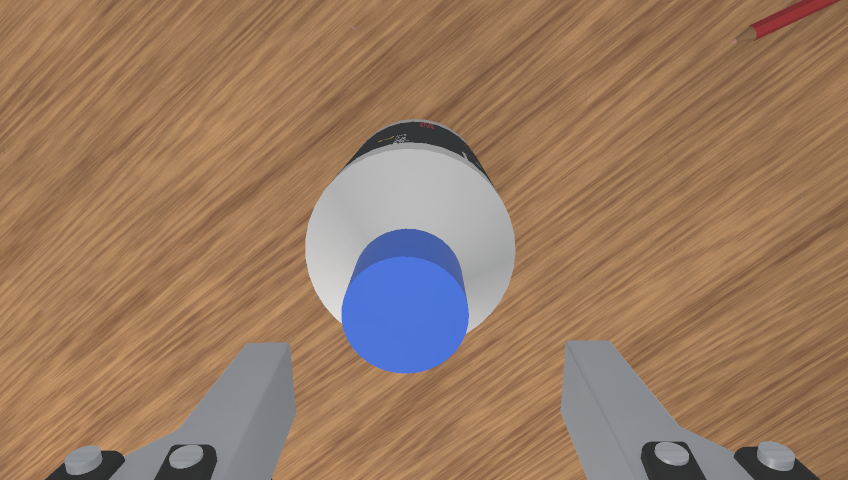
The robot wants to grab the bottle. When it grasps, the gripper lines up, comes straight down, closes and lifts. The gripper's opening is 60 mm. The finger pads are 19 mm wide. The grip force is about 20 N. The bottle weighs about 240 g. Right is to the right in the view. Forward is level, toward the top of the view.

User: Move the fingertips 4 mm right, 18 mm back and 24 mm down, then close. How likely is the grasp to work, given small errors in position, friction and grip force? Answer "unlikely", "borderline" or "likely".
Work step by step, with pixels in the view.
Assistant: Open fingertips: (332, 389) and (550, 387)
Their height above the table: 122 mm
Way in: clear.
Between the pads: nothing. They close 9 mm to the side of it.
Answer: unlikely
